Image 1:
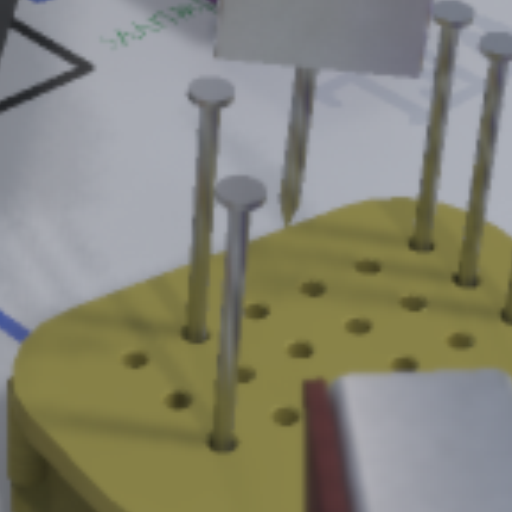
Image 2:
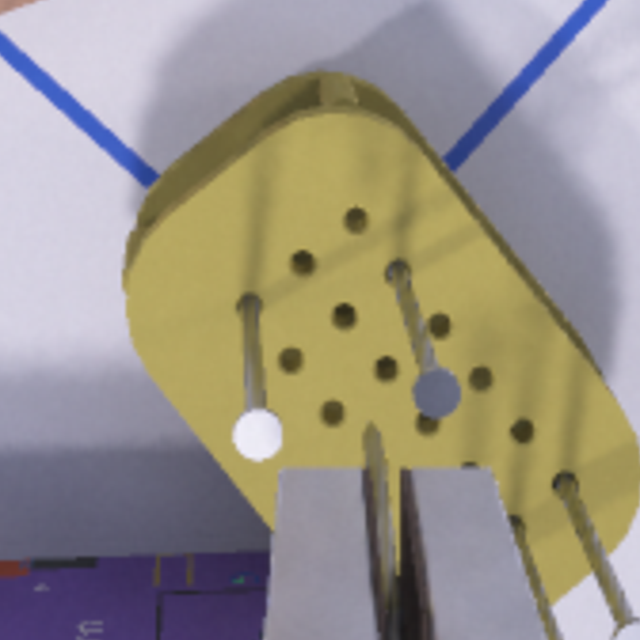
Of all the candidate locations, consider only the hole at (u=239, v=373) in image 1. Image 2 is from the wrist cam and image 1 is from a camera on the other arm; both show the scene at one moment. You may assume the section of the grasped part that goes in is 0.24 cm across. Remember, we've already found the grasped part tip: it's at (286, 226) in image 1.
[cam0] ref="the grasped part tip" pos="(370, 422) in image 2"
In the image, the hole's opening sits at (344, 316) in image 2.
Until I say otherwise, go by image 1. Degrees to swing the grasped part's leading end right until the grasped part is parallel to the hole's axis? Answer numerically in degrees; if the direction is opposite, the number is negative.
2
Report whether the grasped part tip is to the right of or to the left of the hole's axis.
Right
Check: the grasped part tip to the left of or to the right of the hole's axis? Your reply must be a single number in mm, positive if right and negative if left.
4.0
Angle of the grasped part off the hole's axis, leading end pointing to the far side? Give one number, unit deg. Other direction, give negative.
3
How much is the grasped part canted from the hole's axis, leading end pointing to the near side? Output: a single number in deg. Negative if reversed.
-3
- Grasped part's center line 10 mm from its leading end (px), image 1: (295, 155)
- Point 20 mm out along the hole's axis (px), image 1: (250, 235)
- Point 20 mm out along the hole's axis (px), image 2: (360, 385)
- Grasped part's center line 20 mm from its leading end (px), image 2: (380, 518)
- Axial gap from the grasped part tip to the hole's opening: 20.7 mm
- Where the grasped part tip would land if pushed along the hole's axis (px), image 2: (353, 347)
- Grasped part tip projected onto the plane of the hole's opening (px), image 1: (273, 369)
